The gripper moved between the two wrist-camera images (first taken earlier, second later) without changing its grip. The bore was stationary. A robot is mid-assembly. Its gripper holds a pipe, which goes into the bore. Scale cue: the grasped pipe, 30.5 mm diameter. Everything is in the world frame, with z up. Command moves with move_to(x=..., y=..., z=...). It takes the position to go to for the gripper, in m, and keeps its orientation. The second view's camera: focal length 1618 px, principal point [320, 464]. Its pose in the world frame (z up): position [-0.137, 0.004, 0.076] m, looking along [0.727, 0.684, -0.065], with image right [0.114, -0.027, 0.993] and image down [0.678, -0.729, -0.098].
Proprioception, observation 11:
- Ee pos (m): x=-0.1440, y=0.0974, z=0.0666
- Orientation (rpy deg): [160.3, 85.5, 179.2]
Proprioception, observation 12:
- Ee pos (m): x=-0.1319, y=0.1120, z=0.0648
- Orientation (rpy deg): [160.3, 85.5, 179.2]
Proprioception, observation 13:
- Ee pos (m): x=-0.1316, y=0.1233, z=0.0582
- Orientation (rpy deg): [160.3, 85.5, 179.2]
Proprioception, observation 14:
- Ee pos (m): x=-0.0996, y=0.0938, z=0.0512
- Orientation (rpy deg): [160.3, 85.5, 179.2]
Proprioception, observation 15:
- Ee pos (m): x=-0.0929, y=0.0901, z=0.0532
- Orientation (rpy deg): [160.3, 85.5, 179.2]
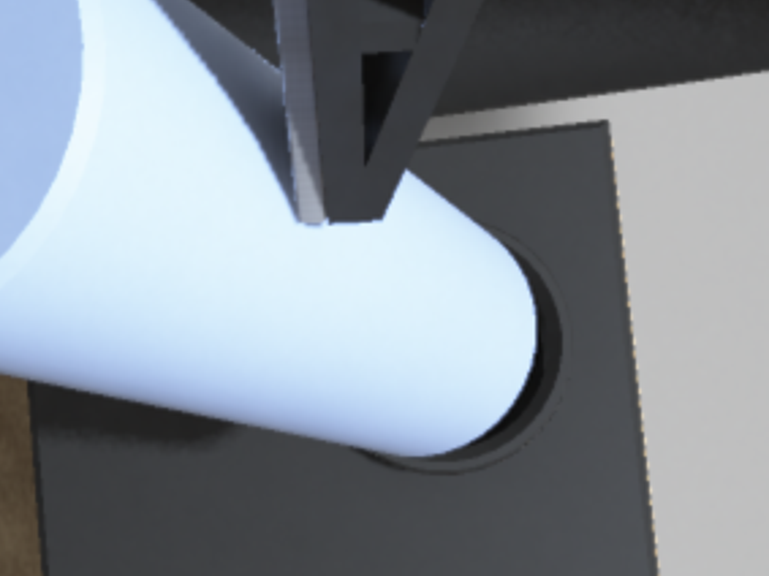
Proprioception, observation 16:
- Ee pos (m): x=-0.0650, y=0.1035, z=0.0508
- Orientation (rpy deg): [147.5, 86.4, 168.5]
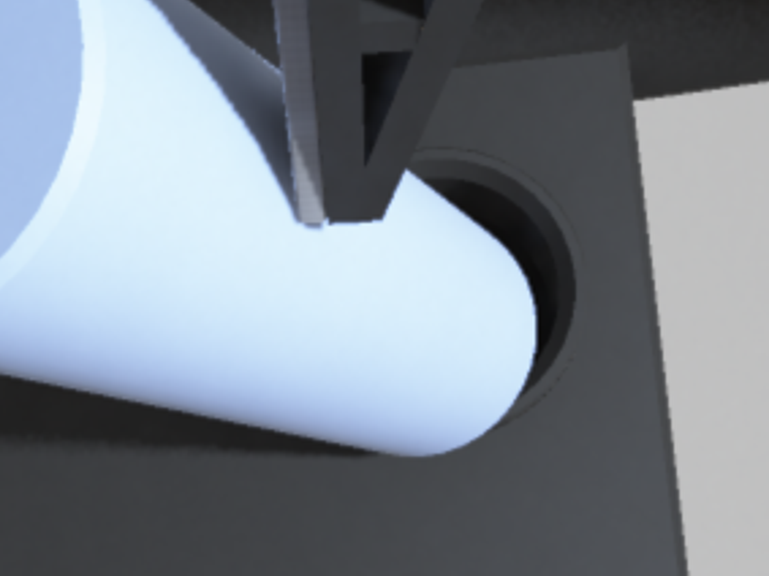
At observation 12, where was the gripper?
x=-0.1319, y=0.1120, z=0.0648
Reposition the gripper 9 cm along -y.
move_to(x=-0.0650, y=0.0135, z=0.0508)
